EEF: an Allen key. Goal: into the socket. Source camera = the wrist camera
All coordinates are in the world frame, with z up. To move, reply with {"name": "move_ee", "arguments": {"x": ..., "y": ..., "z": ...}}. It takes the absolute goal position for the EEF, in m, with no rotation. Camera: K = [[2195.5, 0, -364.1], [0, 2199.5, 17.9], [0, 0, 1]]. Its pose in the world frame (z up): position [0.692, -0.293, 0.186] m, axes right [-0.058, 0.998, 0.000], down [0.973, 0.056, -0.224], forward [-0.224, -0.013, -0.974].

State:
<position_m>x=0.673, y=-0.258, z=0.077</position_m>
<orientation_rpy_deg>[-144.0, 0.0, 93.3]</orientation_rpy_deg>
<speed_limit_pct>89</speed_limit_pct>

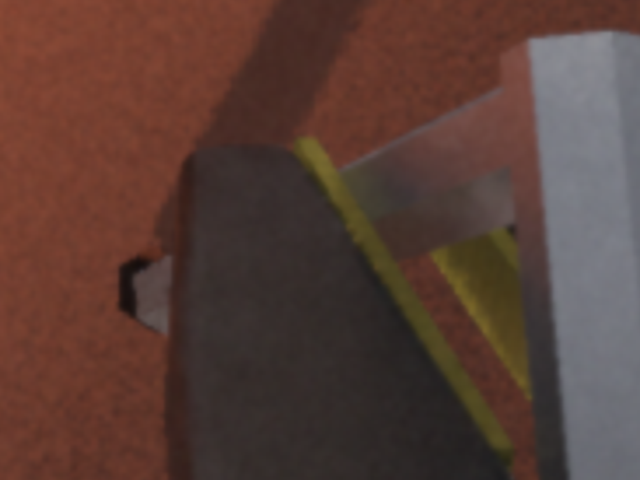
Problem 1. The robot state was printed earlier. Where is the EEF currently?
x=0.673, y=-0.258, z=0.077
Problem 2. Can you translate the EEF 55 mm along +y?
{"name": "move_ee", "arguments": {"x": 0.673, "y": -0.203, "z": 0.077}}
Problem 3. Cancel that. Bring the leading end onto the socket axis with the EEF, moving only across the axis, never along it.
{"name": "move_ee", "arguments": {"x": 0.672, "y": -0.258, "z": 0.077}}
